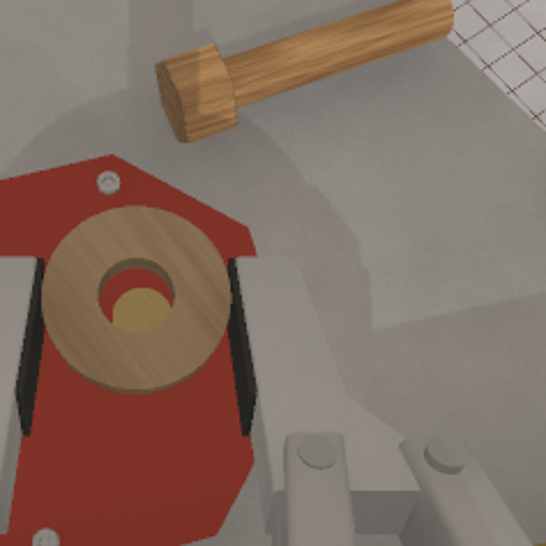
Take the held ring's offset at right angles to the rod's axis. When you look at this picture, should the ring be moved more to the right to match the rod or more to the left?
right
